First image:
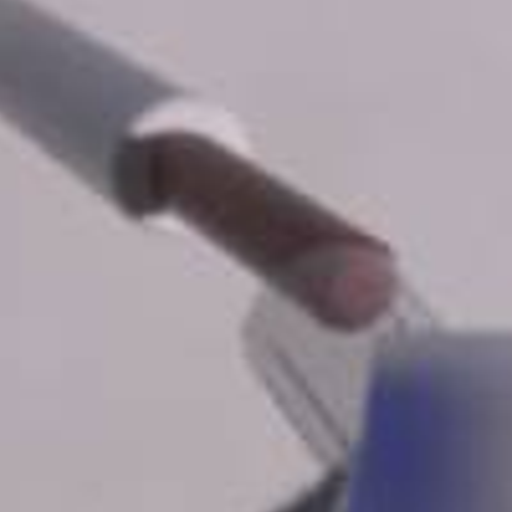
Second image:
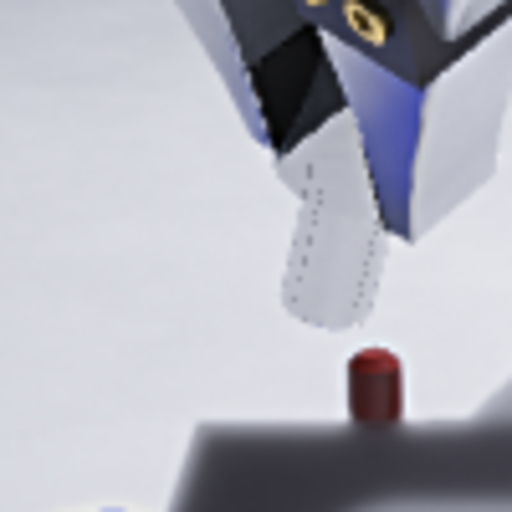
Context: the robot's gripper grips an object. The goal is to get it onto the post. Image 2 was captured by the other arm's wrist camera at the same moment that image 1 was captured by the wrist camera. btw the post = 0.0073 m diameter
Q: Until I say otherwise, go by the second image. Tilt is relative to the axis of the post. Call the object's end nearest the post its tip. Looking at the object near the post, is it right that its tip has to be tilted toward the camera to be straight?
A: Yes
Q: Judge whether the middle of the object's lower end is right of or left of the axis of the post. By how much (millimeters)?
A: 5.8 mm left
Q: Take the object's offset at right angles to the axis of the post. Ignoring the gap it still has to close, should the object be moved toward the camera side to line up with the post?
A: No
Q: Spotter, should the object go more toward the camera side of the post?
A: No
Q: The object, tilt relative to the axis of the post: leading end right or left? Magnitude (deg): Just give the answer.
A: 13.6 deg left
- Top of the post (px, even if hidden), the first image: (361, 289)
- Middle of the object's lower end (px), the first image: (320, 314)
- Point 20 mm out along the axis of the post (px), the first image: (491, 377)
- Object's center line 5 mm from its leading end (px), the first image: (354, 358)
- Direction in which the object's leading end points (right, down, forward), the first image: [-0.50, -0.54, 0.68]
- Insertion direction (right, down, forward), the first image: [-0.46, -0.26, 0.85]
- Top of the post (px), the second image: (373, 352)
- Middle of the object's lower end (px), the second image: (325, 305)
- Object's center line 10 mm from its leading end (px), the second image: (342, 238)
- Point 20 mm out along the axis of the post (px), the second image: (368, 202)
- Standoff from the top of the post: 7.4 mm
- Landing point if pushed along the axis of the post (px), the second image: (327, 360)
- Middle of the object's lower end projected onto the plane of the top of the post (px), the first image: (279, 283)
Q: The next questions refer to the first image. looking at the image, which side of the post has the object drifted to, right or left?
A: left
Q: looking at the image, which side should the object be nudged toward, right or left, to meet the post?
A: right
